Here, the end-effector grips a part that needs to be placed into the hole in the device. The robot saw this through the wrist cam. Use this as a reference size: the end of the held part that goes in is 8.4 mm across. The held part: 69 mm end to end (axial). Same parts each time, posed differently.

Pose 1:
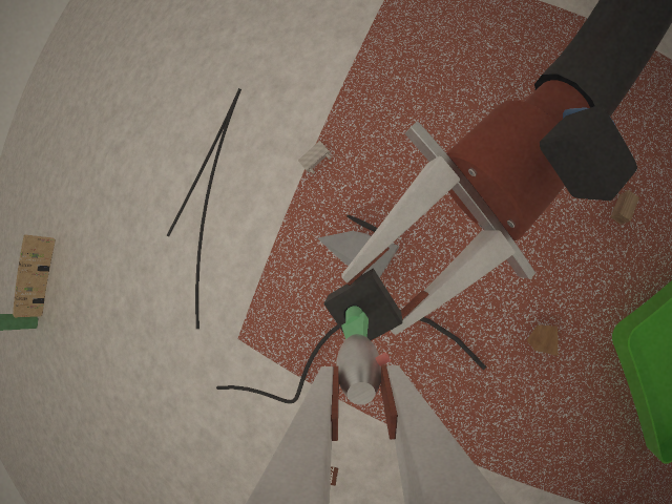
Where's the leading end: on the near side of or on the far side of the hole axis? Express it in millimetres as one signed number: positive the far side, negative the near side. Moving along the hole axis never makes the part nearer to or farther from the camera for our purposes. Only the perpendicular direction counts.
-1.4
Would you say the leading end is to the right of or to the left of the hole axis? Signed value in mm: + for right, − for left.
0.1
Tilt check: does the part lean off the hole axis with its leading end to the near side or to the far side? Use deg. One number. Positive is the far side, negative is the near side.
2.1
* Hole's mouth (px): (353, 314)

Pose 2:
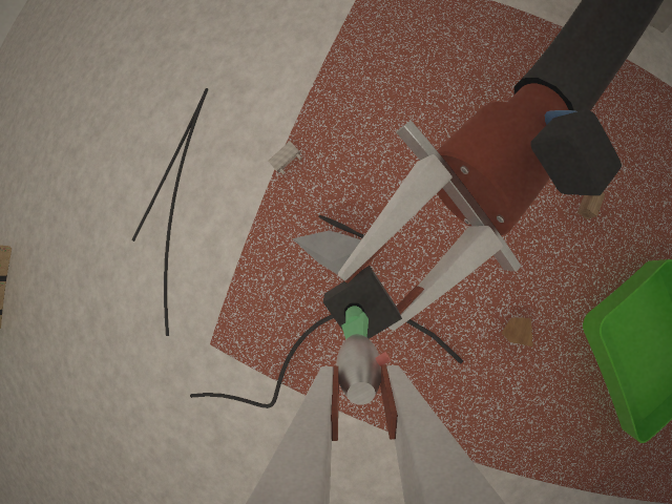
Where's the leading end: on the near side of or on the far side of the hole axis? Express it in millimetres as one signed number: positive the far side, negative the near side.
0.0
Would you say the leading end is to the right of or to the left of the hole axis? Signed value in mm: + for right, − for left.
0.0
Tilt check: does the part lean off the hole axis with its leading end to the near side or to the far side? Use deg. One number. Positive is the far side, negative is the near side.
0.0
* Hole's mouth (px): (354, 312)

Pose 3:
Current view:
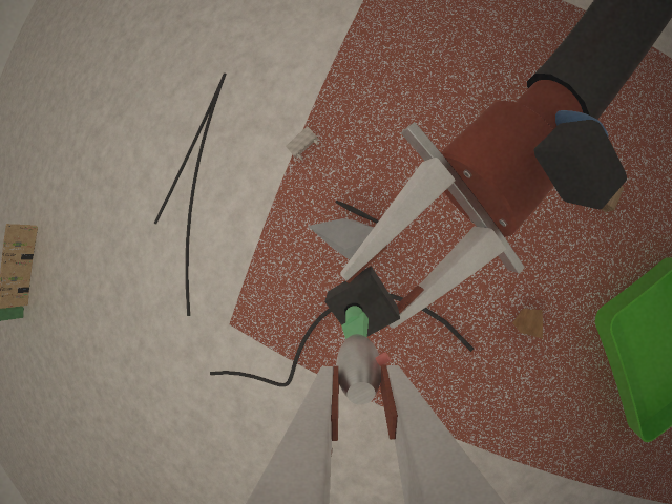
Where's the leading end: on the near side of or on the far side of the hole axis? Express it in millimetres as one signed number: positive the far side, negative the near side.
-3.7
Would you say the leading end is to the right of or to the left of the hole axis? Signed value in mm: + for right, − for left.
0.3
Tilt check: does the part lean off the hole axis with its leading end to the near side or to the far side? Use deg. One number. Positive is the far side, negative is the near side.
4.9
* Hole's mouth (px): (354, 311)

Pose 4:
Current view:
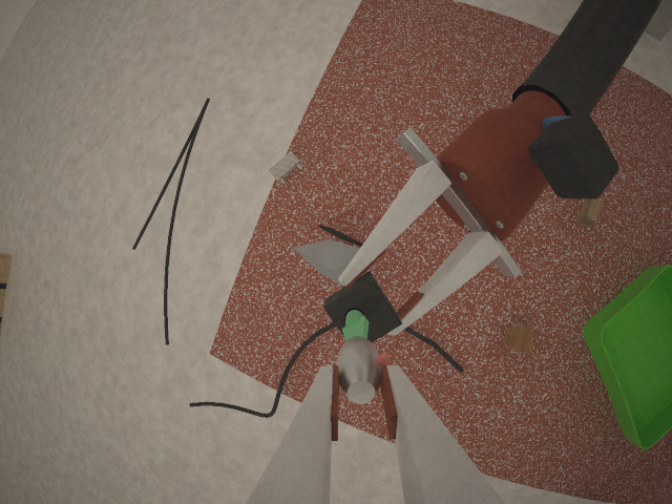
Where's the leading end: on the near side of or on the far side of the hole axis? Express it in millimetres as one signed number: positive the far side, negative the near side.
-0.4
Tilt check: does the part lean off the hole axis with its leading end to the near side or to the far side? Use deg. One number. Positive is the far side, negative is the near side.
0.0
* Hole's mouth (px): (354, 317)

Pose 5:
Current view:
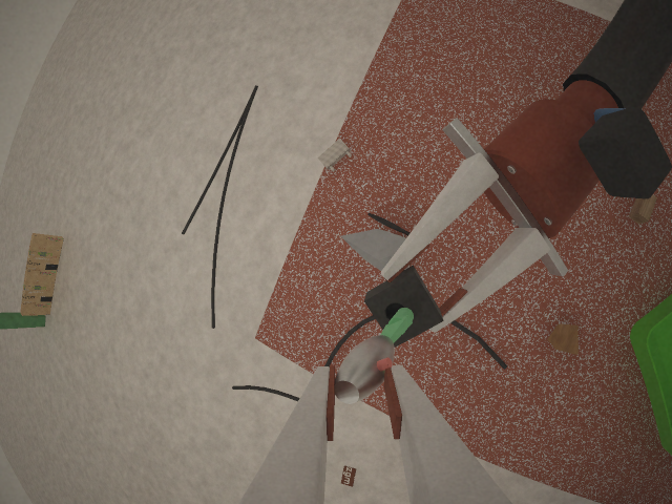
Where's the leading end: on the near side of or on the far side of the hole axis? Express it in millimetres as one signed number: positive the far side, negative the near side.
0.6
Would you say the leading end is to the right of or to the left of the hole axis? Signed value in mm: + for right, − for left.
4.9
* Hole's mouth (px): (395, 312)

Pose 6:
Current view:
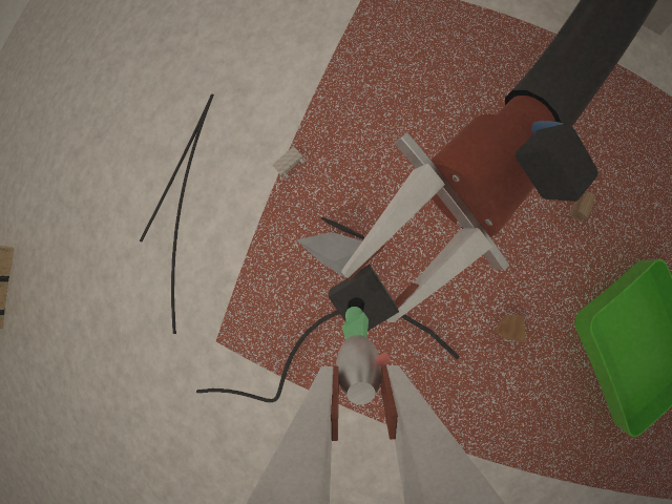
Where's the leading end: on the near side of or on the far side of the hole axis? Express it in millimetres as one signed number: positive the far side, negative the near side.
-3.5
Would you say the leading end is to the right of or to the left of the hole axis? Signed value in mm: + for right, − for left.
-1.4
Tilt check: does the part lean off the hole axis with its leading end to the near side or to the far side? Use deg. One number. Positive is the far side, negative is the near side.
0.1
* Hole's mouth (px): (356, 306)

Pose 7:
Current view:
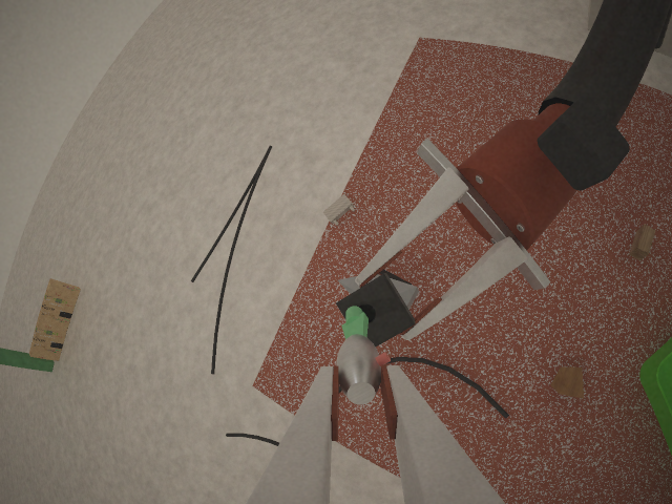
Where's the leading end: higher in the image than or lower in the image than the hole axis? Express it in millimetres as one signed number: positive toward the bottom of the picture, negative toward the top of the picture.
-0.3
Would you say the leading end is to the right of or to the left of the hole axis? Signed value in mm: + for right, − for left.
-5.2
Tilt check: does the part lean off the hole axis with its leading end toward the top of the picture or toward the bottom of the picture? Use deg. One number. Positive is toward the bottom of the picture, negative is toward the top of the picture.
-13.4
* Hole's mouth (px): (365, 314)

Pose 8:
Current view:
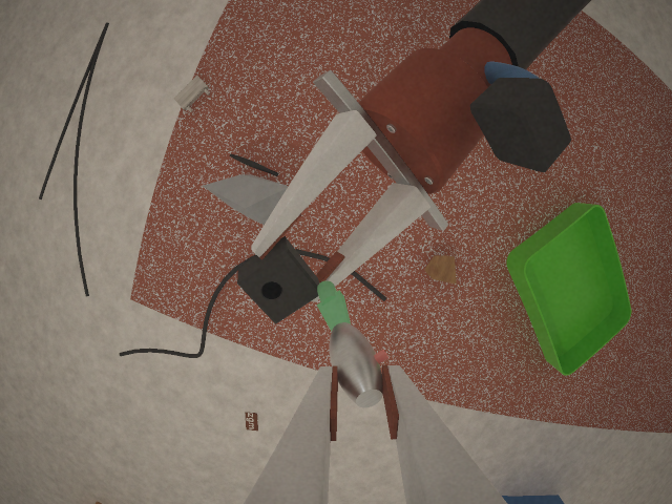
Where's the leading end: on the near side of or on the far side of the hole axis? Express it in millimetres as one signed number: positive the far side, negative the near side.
5.2
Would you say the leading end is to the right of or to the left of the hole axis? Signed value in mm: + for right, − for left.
24.4
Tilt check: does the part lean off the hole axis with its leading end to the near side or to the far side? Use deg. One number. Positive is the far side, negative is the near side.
0.0
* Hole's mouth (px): (271, 291)
